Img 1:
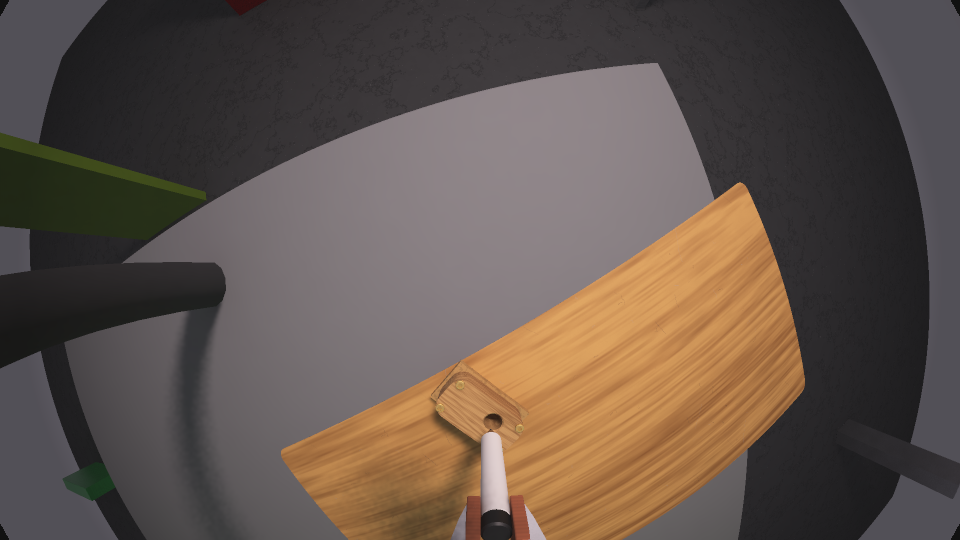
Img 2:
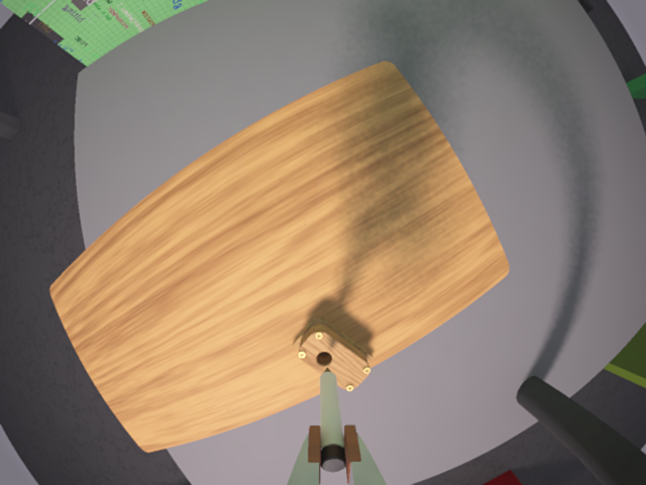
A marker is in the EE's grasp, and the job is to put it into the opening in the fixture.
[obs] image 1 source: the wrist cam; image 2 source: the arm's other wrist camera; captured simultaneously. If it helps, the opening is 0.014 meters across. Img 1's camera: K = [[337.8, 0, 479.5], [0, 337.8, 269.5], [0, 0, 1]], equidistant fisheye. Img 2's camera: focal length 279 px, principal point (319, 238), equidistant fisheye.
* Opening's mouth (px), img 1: (492, 422)
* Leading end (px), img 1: (490, 429)
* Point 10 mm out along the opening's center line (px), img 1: (493, 428)
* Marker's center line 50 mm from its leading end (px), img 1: (492, 464)
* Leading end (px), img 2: (327, 367)
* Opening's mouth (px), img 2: (324, 358)
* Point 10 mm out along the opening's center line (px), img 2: (324, 363)
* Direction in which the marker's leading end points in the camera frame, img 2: [-0.01, -0.04, 1.00]
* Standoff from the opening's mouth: 15.4 mm
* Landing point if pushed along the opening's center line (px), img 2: (326, 360)
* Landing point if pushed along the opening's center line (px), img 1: (489, 420)
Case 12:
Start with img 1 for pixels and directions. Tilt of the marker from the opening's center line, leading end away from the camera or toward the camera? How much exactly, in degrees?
Away, 2.3 deg
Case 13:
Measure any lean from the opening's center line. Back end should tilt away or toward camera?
away
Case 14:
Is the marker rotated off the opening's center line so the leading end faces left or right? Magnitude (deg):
Right, 0.1 deg
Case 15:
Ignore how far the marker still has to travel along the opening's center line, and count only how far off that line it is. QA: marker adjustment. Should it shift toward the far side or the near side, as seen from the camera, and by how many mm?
Far side, 1.9 mm
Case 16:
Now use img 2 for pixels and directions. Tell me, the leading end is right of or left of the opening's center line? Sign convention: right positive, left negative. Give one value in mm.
2.2
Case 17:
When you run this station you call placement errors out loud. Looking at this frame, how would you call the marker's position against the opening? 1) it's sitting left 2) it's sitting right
2
